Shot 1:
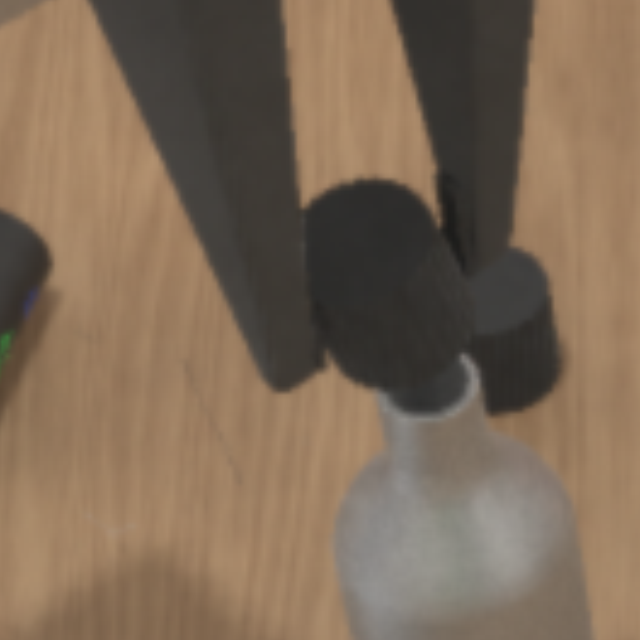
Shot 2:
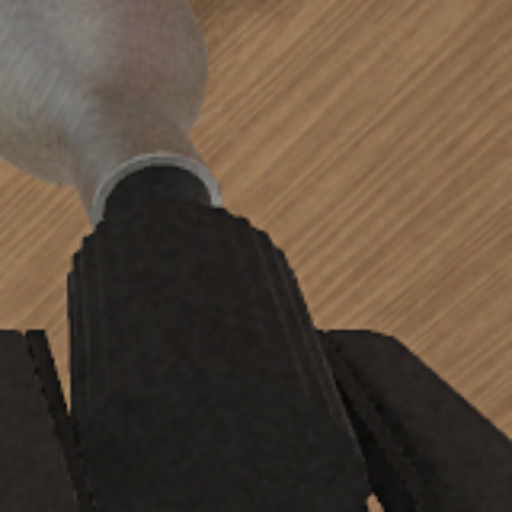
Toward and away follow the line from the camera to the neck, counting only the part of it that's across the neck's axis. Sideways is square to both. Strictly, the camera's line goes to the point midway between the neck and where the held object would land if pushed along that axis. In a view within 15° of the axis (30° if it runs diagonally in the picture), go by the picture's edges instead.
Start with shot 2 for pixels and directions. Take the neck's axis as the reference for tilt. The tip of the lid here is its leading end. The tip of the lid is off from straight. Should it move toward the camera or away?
toward
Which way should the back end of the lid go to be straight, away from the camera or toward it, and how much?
Away from the camera, 6 degrees.
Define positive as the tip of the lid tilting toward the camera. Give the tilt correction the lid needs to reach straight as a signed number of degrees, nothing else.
6
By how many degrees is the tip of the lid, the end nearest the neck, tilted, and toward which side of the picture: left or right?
11° to the right
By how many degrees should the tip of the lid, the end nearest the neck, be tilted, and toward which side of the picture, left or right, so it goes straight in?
11° to the left
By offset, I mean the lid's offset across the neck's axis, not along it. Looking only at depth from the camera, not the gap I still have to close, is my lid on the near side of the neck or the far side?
It's on the near side.
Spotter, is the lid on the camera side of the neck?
Yes
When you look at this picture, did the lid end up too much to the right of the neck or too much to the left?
left
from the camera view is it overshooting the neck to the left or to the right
to the left
